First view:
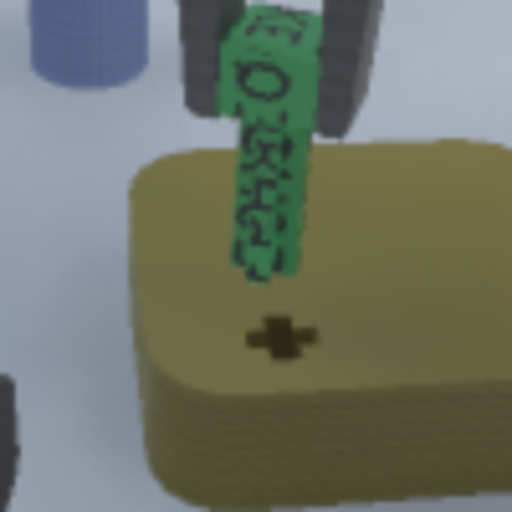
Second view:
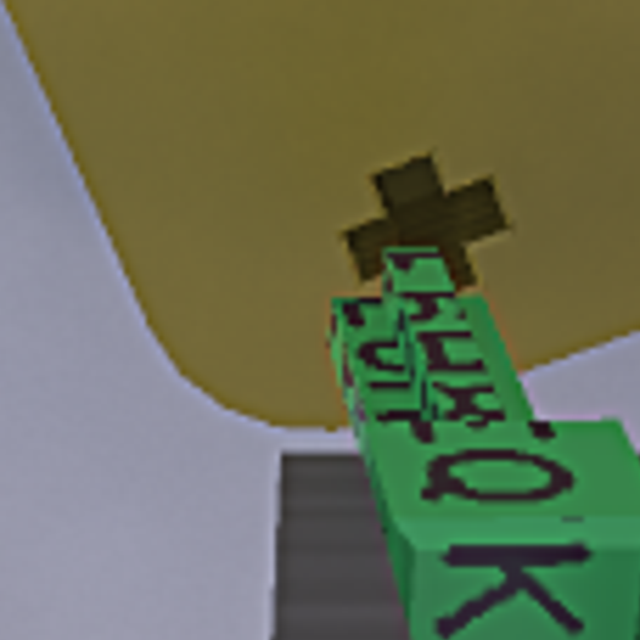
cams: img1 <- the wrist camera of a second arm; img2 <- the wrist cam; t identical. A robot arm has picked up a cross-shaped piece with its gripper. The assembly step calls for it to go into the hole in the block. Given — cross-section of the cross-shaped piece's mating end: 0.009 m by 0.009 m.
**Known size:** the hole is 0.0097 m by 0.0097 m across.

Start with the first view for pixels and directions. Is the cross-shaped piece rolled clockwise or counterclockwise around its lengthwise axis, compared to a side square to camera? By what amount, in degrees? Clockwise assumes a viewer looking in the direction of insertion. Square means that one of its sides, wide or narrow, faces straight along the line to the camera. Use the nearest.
Unclear from this view: somewhere between 17° clockwise and 13° counterclockwise. I'd look again from closer, or from another side.

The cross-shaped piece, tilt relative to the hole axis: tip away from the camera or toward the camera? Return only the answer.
toward

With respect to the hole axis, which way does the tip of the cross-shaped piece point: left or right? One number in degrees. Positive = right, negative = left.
-2

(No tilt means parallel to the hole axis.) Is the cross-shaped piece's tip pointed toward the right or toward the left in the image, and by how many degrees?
Toward the left, 2°

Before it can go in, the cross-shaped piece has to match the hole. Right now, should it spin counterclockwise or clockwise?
counterclockwise

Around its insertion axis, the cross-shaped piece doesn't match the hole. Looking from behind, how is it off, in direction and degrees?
Clockwise by 23°

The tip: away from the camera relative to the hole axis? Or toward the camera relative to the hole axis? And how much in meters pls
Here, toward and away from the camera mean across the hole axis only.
0.0004 m away

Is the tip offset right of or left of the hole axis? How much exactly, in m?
0.0027 m left

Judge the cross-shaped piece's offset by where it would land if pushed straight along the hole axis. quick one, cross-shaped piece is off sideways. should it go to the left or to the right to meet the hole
to the right

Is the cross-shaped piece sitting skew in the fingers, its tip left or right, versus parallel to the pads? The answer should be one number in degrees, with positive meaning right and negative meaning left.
-2

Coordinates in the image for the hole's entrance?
[281, 336]

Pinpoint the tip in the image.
[265, 267]

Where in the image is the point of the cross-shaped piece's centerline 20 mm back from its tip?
[275, 138]

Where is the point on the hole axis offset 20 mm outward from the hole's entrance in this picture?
[287, 215]

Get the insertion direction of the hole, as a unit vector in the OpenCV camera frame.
[-0.06, 0.85, 0.53]

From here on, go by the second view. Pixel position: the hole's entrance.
[426, 233]

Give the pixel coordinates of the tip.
[404, 317]

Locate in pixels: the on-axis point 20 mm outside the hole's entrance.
[472, 385]

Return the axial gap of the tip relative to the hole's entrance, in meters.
0.0112

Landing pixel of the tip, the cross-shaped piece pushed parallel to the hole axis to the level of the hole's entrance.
[382, 236]

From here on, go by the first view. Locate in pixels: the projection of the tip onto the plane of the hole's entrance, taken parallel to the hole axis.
[262, 333]
